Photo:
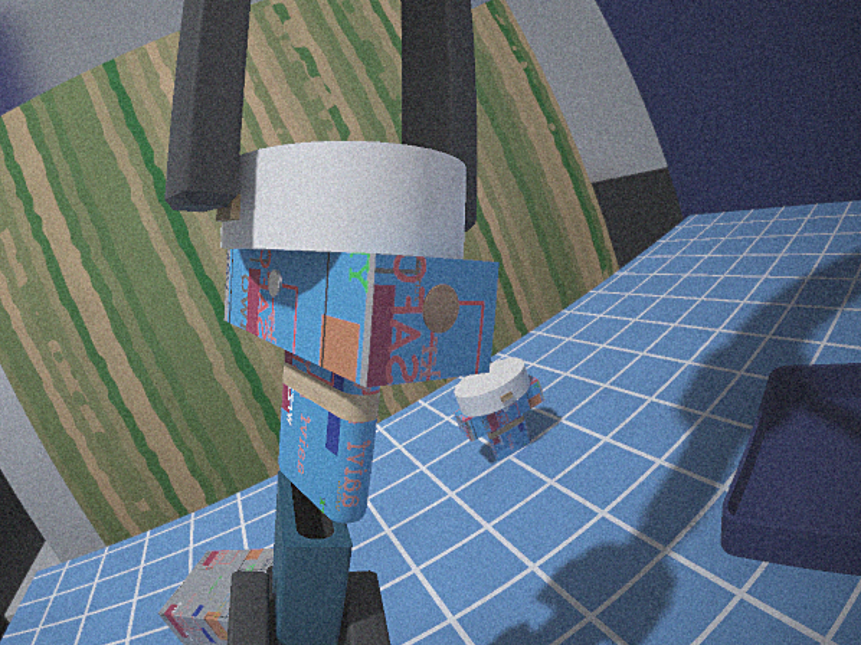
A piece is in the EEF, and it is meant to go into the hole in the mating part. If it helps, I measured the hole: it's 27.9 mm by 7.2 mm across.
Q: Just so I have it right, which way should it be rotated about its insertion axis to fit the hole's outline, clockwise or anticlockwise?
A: Clockwise
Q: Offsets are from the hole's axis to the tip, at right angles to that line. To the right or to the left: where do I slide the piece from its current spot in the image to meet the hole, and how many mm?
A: To the left, 1.3 mm
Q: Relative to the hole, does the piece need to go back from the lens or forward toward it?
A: Back from the lens, 8.0 mm.
